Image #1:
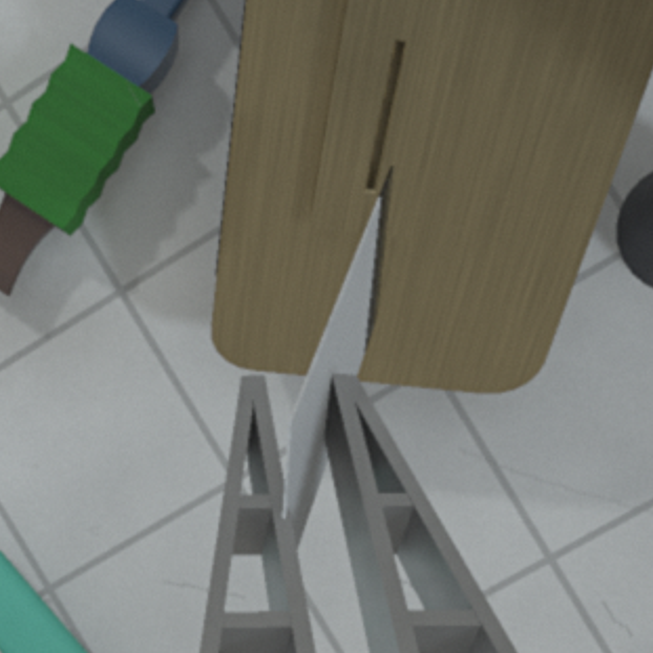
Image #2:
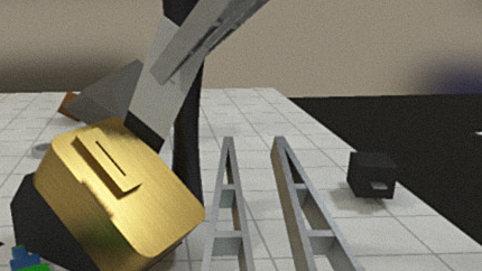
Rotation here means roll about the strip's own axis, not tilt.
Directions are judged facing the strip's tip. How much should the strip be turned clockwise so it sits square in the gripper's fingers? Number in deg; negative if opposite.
-3

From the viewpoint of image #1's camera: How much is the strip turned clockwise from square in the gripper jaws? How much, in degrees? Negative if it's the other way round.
-3

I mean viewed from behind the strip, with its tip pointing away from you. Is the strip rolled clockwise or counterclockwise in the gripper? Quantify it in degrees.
counterclockwise, 3°
